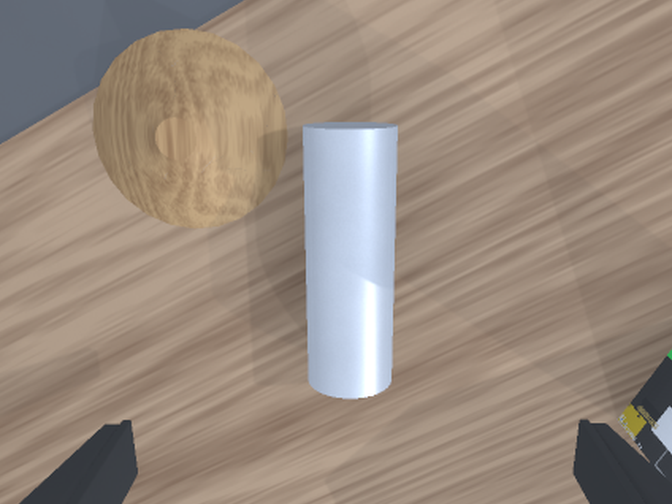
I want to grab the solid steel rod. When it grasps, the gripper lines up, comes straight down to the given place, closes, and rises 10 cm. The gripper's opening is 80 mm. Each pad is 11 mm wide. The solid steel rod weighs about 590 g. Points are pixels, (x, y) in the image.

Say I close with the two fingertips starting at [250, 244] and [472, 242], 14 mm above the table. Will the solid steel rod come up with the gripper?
Yes.
